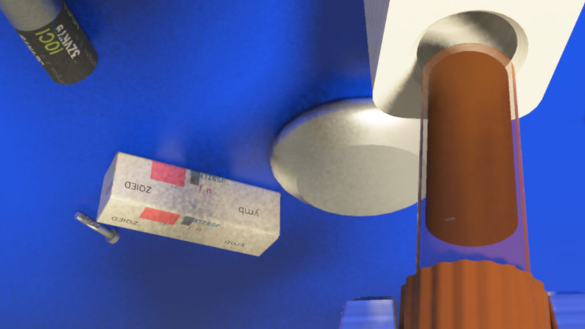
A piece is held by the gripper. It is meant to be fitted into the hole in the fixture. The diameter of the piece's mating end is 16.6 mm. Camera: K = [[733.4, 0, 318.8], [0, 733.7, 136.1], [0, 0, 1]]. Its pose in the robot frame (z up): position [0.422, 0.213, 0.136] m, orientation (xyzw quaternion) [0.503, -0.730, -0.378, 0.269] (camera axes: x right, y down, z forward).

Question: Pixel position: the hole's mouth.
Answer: [468, 56]
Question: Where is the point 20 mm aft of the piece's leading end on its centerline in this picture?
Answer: [469, 160]
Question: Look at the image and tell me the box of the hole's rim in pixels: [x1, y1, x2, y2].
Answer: [417, 17, 518, 91]
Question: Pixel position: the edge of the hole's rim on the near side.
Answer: [460, 19]
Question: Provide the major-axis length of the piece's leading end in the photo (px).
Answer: 83
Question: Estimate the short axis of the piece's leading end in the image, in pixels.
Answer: 57
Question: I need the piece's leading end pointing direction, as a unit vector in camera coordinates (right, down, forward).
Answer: [0.11, -0.78, 0.62]
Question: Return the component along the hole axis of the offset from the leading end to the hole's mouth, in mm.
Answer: 2.9
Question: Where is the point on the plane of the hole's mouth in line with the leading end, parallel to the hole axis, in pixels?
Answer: [465, 61]
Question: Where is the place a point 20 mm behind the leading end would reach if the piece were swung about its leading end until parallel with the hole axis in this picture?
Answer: [486, 158]
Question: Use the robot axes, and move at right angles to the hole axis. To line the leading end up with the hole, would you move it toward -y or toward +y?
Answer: -y
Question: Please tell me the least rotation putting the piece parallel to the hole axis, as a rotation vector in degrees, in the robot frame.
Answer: [8, -1, -1]
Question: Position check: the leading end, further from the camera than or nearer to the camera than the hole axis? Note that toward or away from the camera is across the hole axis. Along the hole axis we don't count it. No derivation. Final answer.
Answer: Further
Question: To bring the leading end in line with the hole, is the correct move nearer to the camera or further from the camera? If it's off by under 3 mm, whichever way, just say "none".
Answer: none
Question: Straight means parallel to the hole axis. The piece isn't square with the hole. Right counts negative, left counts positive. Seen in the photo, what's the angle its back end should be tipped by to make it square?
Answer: -7.7°
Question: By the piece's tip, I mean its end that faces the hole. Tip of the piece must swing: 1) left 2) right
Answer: 1
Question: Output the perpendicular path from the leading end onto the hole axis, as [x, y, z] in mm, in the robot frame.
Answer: [1.2, -0.7, -0.1]
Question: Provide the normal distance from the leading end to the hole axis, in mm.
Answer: 1.4
